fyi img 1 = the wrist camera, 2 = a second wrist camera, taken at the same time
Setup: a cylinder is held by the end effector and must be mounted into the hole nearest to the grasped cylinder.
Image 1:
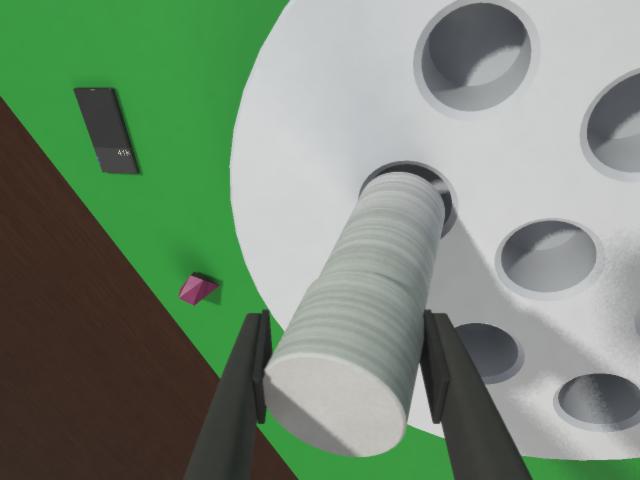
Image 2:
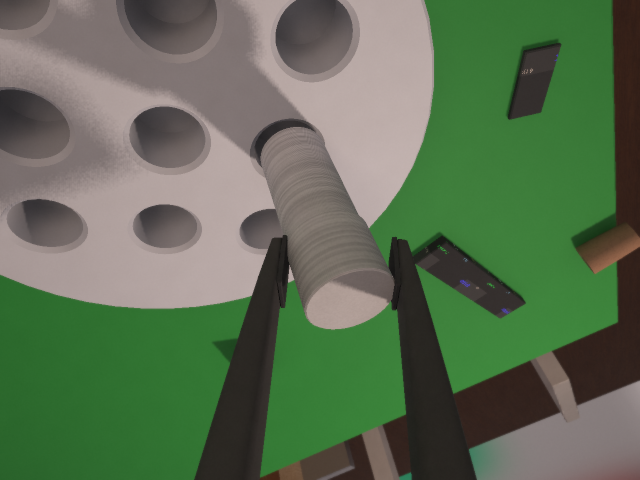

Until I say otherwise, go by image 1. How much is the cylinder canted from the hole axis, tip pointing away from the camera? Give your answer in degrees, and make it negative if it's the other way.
-1
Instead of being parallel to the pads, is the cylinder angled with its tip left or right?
Right
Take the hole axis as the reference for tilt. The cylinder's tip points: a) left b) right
b
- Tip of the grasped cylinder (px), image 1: (400, 211)
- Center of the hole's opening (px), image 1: (406, 206)
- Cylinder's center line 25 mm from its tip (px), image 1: (384, 257)
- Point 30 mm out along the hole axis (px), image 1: (393, 262)
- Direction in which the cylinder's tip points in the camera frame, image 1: [0.31, -0.54, 0.78]
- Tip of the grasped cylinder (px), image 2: (293, 156)
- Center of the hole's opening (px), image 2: (288, 152)
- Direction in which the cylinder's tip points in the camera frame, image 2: [-0.28, -0.71, 0.65]
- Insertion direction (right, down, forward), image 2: [-0.23, -0.73, 0.64]
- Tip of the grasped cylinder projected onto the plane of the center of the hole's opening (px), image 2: (291, 151)
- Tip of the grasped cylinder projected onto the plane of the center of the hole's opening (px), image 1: (402, 206)
